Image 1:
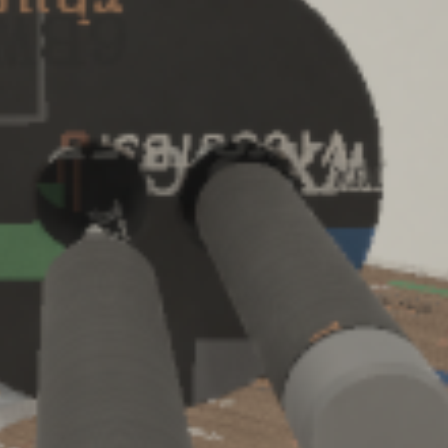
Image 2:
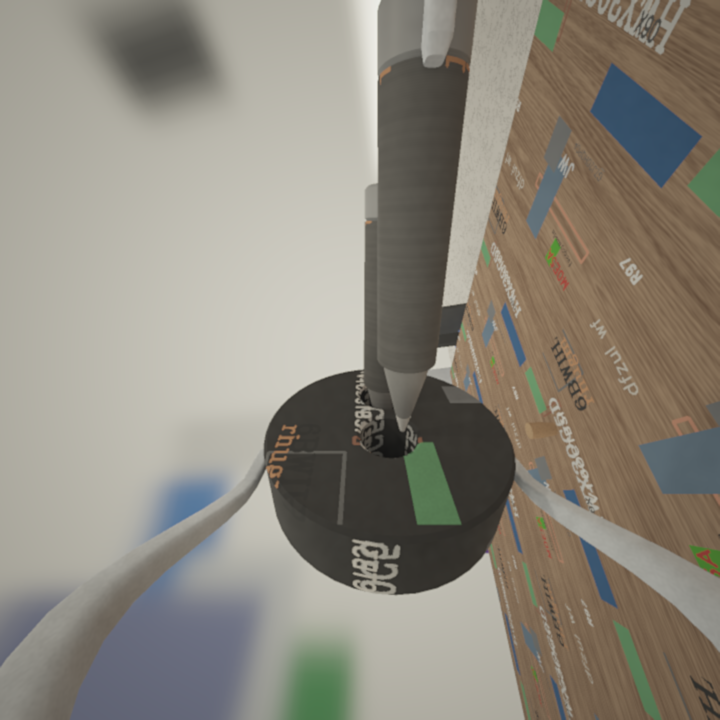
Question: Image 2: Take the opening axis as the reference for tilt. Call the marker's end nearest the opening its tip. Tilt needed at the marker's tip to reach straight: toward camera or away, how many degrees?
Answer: Toward, 3°
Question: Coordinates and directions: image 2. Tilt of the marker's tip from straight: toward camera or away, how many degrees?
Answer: Away, 3°
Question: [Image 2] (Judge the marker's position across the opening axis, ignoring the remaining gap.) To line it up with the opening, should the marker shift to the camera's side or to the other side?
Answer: the camera's side
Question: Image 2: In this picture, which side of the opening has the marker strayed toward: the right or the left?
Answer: It has strayed toward the right.
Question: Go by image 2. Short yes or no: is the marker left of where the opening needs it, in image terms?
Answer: No
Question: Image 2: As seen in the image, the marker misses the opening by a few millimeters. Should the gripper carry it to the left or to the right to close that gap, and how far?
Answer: To the left, 4.9 mm
